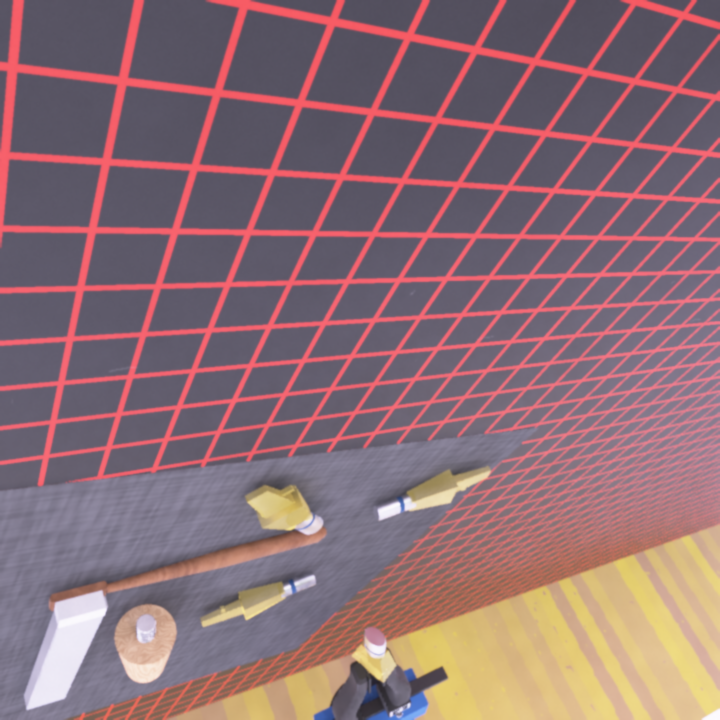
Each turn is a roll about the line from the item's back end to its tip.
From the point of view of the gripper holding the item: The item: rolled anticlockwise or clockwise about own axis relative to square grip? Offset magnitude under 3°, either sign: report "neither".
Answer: Clockwise
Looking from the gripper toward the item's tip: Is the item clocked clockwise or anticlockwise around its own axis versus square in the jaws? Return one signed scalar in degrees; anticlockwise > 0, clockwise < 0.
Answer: -27
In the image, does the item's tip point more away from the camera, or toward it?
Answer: Toward
